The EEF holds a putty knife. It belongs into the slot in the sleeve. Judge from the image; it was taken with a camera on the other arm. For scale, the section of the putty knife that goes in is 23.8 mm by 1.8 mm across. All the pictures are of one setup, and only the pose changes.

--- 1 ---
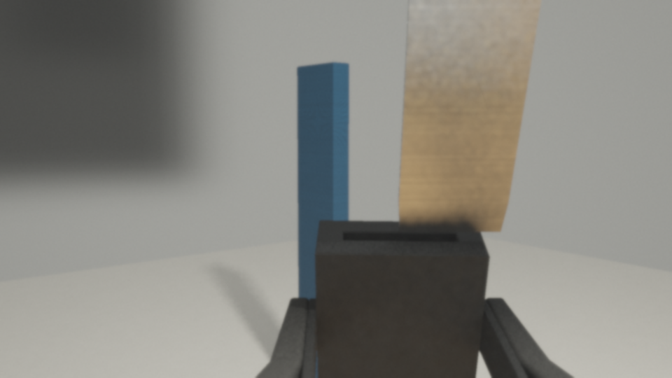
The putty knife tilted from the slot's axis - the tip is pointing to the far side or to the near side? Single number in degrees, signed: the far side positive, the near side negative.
6
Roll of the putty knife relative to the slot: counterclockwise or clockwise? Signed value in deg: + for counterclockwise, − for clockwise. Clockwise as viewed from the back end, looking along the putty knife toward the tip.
2
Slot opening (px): (399, 236)
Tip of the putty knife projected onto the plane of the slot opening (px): (449, 236)

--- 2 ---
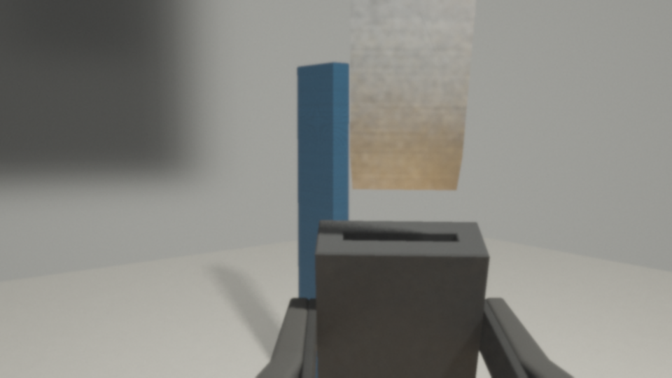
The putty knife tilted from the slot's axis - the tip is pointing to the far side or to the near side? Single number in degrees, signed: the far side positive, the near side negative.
0
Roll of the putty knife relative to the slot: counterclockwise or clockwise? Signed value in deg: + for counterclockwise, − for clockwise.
0
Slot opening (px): (399, 236)
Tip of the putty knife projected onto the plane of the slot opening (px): (402, 236)
